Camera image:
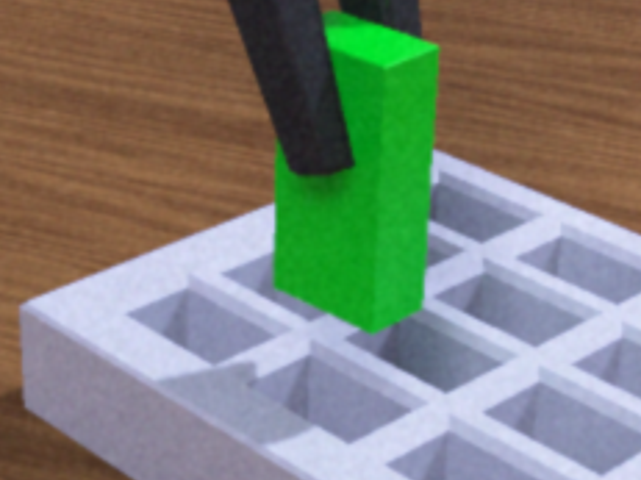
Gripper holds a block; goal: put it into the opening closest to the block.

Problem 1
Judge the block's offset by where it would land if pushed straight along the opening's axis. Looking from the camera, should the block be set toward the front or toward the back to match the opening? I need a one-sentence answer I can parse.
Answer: It should be set toward the front.
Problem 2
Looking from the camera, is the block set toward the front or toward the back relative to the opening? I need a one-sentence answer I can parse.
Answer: It is set toward the back.
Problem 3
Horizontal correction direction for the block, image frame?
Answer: left
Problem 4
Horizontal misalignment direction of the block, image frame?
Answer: right
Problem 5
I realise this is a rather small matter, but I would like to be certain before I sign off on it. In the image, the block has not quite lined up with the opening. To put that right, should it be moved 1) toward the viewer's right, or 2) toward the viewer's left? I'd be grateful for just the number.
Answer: 2
